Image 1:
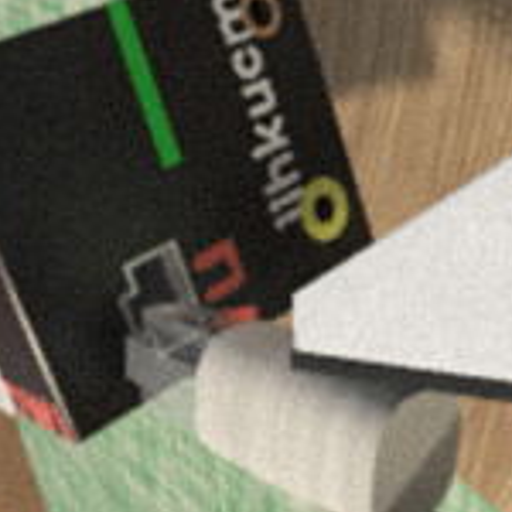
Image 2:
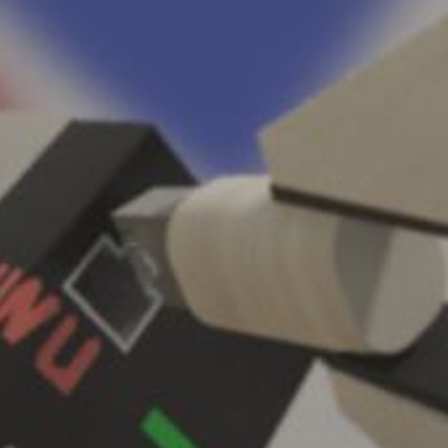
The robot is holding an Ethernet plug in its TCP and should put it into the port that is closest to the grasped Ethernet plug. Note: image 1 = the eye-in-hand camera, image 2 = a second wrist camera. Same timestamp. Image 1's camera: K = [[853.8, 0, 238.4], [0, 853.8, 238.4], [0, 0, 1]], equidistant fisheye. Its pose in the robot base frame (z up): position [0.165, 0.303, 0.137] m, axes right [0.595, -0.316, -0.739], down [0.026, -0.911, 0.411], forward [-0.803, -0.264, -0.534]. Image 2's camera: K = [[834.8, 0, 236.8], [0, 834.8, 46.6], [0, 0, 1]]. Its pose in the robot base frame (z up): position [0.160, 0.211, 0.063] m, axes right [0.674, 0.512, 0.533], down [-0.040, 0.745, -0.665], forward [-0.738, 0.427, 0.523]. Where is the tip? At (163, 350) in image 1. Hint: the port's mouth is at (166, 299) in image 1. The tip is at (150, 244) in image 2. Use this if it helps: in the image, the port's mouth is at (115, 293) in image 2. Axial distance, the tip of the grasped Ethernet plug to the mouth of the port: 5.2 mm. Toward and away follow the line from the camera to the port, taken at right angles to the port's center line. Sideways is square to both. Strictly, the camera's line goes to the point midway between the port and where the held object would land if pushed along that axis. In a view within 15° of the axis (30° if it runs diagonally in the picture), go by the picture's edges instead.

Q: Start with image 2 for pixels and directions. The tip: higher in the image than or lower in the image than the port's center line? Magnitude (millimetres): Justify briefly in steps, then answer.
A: Tip at (150, 244), port at (115, 293)
Gap along the axis ≈ 5.2 mm
Pushed straight in, it lands at (125, 238)
Its miss has a component of 55.3 px toward the top of the picture
Scale that way ≈ 8.31 px/mm
Offset = 55.3 / 8.31 = 6.7 mm
So: Higher, 6.7 mm
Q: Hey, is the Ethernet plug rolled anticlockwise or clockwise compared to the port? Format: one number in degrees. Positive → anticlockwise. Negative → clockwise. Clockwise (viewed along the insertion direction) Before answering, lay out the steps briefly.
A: Across its tip, its midline runs from (132, 201) to (168, 286)
Matched to the port, that would run from (119, 212) to (180, 275)
So it's rolled about 21° clockwise
So: -21
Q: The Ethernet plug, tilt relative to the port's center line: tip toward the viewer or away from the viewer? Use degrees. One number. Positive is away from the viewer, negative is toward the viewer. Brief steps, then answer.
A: Tip at (150, 244)
30 mm back along its center line: (316, 257)
If it were straight, that would be at (339, 286)
The difference has a component of 26.0 px toward the viewer
At about 7.03 px/mm, that's 26.0 / 7.03 = 3.7 mm
Its back end leans asin(3.7 / 30) = 7° that way, so its tip points away from the viewer
So: 7
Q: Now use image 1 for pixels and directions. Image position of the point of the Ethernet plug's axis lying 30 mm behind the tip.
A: (341, 428)
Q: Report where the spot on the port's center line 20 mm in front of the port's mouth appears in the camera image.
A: (263, 314)
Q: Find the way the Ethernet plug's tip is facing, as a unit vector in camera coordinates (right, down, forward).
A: [-0.63, -0.16, 0.76]
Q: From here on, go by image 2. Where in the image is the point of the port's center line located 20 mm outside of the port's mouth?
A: (221, 326)
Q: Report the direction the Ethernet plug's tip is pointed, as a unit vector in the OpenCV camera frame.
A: [-0.60, 0.15, 0.79]
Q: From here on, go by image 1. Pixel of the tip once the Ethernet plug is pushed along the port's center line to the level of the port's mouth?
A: (142, 344)
